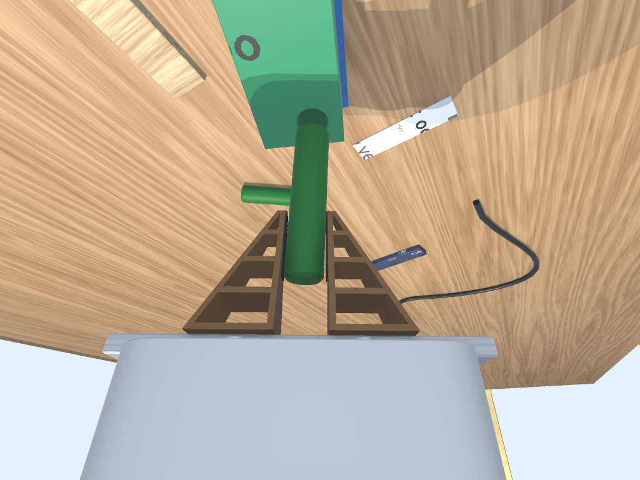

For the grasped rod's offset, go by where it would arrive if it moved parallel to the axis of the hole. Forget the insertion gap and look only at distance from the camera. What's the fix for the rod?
Move it away from the camera.

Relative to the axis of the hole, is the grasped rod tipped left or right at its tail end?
Left

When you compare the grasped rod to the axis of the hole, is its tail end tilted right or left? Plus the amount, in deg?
2 degrees left

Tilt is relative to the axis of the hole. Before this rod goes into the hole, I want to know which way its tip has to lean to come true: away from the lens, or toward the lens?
Away from the lens

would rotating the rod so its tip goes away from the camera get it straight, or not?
yes

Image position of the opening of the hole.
x=312, y=122

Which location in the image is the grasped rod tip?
x=312, y=132

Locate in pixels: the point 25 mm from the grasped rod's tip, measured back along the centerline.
x=309, y=180

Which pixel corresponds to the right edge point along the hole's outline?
x=328, y=122

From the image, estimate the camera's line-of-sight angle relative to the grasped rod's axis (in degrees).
50

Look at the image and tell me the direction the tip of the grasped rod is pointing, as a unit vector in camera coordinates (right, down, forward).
[0.04, -0.92, 0.38]

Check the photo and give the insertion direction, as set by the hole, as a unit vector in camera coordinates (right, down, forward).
[0.00, -0.85, 0.53]

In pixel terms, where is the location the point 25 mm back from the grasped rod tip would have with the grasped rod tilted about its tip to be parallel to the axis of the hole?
x=311, y=174

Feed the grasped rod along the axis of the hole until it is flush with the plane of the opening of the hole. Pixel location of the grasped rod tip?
x=313, y=118
